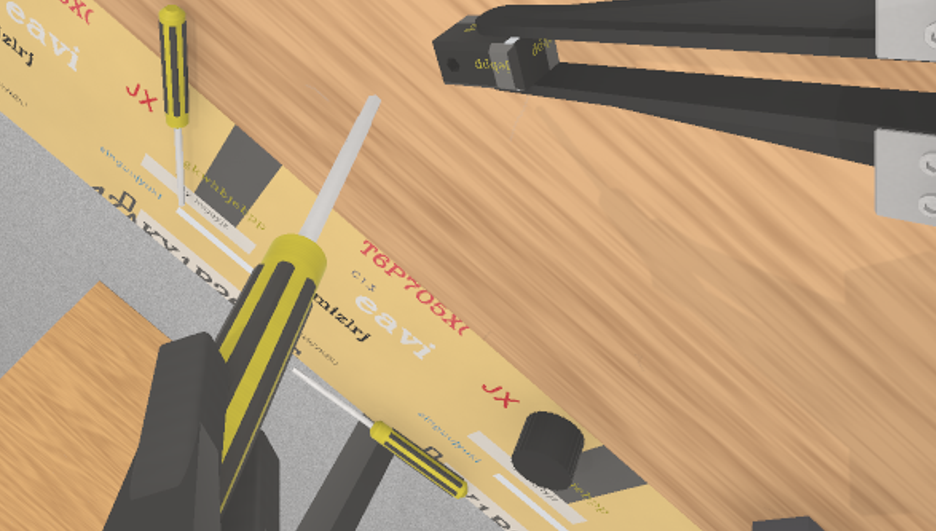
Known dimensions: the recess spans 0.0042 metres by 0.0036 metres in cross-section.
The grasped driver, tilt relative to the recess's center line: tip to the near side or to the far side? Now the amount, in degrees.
far side, 26°
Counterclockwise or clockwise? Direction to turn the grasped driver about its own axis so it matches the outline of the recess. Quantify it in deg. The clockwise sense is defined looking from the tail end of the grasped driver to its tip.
Hard to tell from this view: somewhere between 17° clockwise and 22° counterclockwise. I'd look again from closer, or from another side.
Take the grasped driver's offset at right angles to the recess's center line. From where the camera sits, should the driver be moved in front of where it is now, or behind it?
in front
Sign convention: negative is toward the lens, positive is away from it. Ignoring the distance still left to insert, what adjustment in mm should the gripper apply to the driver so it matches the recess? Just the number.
-4.5
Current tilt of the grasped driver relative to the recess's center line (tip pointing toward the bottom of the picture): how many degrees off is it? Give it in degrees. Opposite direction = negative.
-14
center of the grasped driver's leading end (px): (374, 100)
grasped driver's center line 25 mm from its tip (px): (345, 158)
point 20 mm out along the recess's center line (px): (399, 105)
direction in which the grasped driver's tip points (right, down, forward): [0.26, -0.54, 0.80]
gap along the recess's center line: 21.6 mm
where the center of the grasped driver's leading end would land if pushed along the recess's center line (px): (432, 57)
